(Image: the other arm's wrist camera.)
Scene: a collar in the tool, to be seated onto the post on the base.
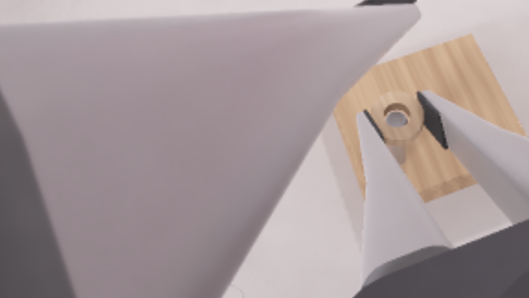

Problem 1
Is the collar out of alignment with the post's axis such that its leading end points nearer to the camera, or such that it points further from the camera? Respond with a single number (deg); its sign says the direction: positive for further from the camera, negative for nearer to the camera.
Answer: 0
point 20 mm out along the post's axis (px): (396, 97)
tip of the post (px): (396, 120)
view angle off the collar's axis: 27°
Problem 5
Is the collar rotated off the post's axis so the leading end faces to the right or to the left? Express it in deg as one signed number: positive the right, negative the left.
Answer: 0
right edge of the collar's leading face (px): (423, 122)
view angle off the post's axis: 27°
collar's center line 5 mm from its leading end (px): (396, 116)
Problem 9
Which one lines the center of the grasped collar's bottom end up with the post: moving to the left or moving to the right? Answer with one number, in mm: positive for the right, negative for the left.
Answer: -0.2
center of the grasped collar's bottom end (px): (396, 121)
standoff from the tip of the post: 0.2 mm
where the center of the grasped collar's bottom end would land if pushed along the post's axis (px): (396, 122)
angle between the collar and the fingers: 50°
